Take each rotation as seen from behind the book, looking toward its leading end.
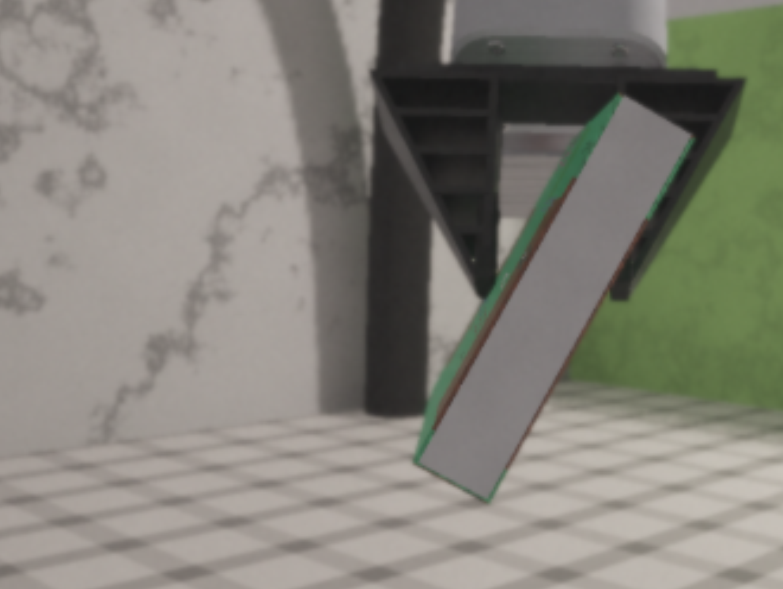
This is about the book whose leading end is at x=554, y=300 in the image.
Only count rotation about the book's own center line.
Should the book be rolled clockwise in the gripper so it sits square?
Yes
